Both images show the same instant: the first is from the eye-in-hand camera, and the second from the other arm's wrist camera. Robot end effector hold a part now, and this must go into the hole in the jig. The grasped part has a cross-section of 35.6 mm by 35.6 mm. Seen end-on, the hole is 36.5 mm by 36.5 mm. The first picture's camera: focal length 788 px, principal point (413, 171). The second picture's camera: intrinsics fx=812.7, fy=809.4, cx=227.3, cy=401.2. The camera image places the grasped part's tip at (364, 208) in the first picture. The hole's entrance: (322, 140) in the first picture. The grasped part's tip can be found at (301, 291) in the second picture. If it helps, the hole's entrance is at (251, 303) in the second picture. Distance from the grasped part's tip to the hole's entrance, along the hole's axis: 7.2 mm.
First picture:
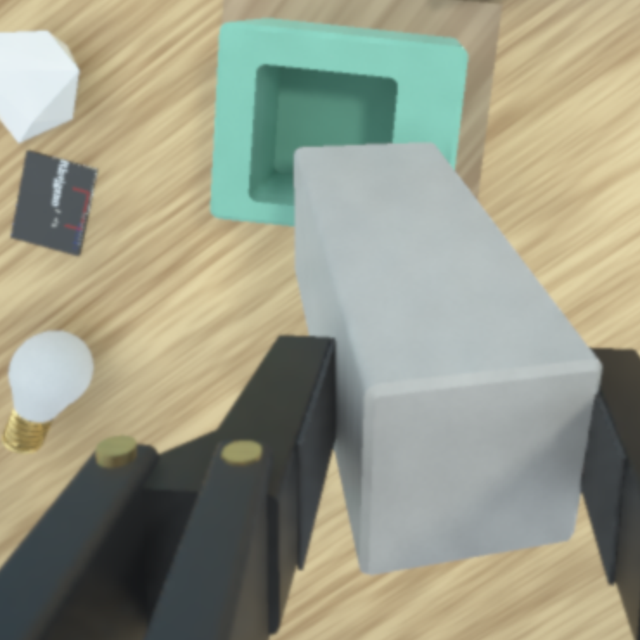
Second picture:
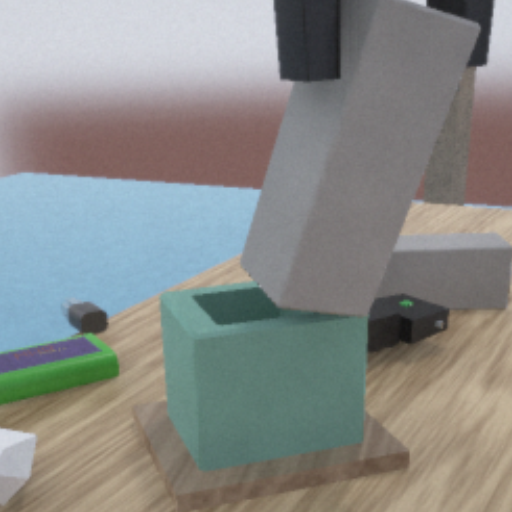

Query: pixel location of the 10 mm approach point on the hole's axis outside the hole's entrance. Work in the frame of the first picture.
(316, 147)
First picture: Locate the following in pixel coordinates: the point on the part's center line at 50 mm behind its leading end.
(410, 314)
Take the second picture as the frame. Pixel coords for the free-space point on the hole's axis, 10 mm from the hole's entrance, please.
(251, 276)
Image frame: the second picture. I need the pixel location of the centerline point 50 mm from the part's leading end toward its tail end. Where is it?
(350, 148)
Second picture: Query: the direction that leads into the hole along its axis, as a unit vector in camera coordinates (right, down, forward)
[0.03, 0.91, 0.42]
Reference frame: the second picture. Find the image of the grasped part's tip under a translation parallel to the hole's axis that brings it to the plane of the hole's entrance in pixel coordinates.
(301, 311)
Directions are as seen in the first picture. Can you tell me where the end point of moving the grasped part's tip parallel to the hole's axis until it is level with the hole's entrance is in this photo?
(366, 201)
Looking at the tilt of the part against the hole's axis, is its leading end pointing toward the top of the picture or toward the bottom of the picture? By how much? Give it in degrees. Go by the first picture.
Up, 10.5°
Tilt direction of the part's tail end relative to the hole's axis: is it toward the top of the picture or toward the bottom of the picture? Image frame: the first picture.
Down
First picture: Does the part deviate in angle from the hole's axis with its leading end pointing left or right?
Left
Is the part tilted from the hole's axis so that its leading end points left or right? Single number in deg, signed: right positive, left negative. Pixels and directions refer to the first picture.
-14.7
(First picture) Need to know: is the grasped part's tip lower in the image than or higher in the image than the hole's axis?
Lower
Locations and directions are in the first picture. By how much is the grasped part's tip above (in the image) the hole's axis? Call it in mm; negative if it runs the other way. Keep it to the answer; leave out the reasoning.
-16.2
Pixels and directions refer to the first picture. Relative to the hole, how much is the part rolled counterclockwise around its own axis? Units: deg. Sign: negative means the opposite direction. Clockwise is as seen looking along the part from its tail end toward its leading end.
4.4
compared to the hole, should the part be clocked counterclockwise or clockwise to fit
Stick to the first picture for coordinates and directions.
clockwise
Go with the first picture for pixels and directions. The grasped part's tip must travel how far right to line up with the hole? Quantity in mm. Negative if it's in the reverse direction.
-11.3
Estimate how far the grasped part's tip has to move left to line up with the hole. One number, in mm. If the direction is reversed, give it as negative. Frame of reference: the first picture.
11.3
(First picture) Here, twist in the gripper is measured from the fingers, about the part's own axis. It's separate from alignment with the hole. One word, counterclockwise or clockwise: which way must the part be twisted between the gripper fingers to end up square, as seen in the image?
counterclockwise
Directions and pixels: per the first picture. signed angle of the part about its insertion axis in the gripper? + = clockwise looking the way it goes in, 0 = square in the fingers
+1.6°
